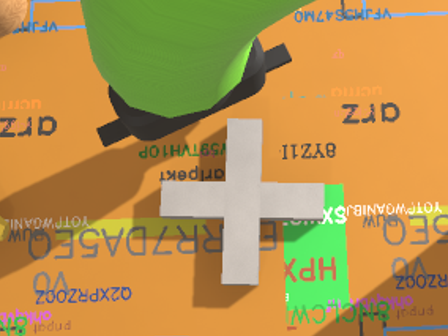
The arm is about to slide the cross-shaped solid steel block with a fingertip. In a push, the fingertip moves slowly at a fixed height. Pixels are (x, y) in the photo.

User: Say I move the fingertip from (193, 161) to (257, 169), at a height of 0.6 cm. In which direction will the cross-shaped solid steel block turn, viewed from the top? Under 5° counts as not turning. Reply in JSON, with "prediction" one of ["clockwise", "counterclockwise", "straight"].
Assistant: {"prediction": "clockwise"}
